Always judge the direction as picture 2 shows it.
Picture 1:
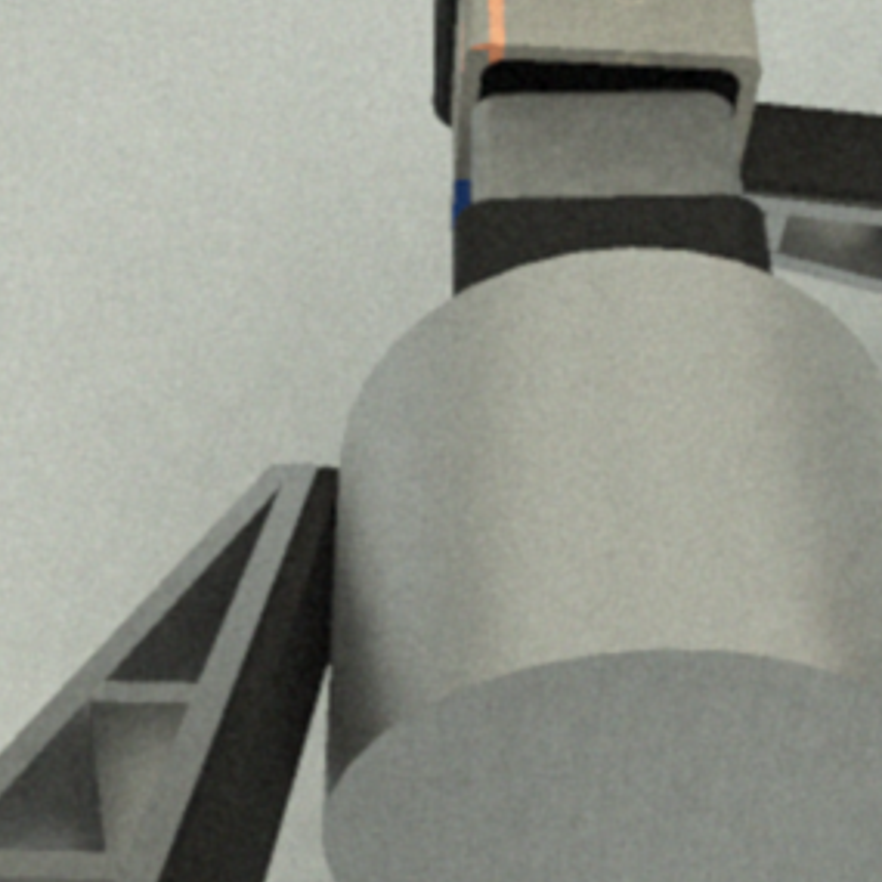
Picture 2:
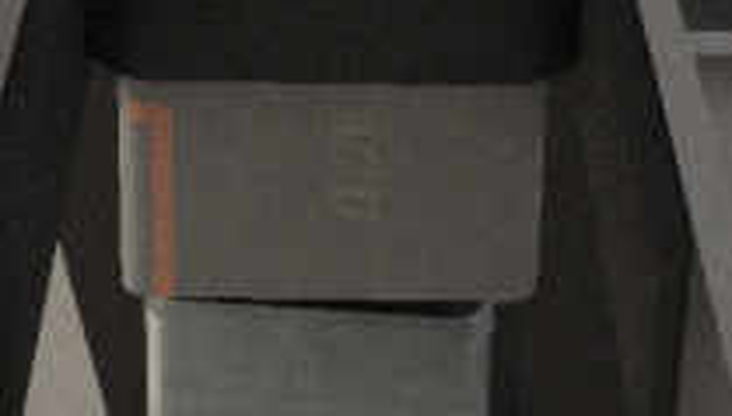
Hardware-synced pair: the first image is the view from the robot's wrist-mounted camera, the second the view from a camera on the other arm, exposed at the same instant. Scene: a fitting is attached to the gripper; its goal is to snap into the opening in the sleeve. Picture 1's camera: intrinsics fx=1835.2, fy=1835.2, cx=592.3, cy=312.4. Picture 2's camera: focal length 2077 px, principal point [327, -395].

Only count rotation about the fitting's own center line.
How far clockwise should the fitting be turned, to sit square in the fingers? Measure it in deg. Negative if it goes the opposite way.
2
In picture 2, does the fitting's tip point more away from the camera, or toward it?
toward
